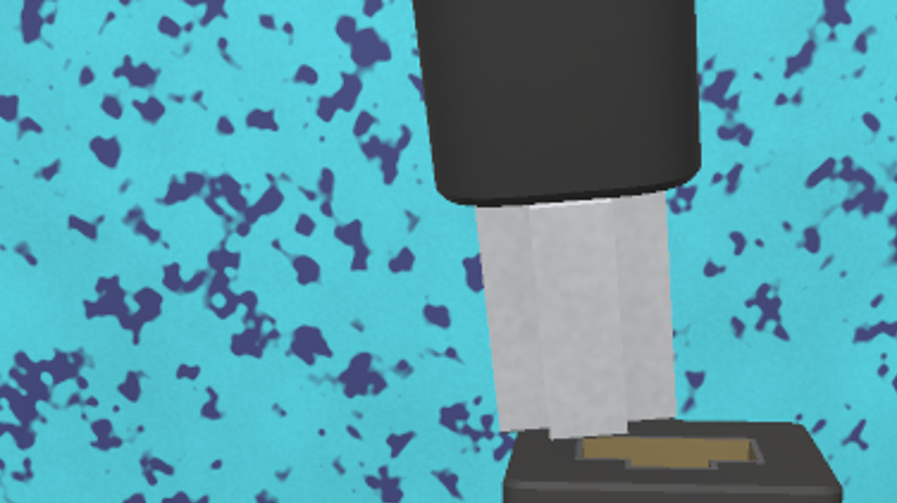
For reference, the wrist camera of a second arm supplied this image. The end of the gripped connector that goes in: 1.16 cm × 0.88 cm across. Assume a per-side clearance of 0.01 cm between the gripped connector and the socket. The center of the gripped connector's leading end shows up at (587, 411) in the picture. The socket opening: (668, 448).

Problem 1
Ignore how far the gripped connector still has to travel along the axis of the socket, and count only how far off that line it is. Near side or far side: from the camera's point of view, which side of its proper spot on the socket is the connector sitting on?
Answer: Near side
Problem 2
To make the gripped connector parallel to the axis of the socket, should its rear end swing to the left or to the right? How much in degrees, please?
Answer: 5 degrees right
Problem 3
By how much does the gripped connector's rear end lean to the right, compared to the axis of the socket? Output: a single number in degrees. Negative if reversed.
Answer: -5
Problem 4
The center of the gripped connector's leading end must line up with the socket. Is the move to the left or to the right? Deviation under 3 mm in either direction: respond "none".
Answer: right
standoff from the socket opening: 0.29 cm
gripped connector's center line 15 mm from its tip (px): (568, 182)
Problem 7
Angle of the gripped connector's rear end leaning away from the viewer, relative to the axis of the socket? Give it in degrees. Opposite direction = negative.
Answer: -9
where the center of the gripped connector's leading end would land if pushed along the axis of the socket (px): (586, 453)
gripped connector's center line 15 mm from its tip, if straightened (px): (590, 177)
